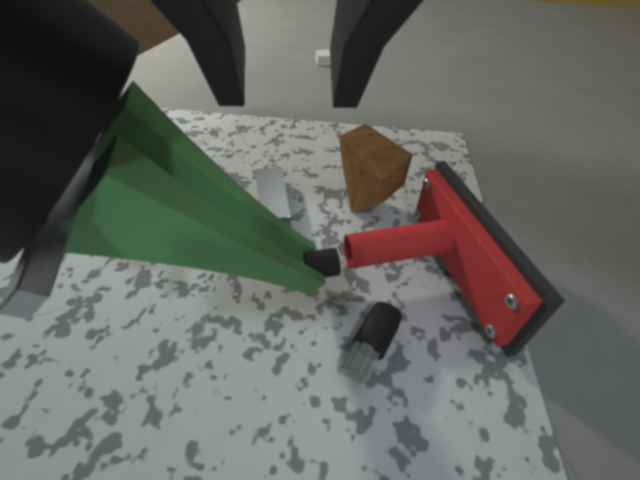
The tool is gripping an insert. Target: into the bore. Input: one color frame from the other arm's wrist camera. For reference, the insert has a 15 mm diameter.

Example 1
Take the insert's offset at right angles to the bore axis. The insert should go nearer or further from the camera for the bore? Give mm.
Nearer, 4.5 mm.
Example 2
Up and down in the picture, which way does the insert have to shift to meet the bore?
Up
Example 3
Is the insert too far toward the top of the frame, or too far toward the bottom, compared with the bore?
Too far toward the bottom
